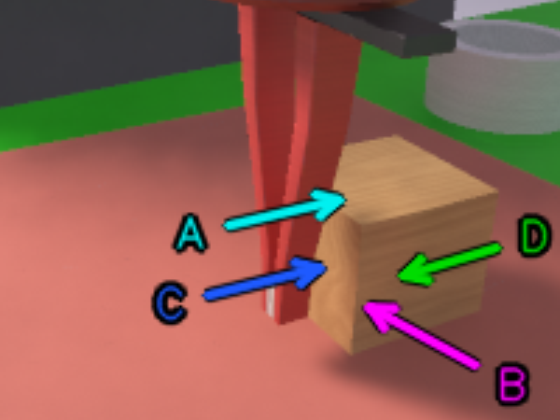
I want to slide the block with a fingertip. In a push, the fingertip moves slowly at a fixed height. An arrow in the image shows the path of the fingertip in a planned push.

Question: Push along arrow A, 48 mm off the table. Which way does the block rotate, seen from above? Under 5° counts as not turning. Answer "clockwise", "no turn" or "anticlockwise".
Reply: no turn
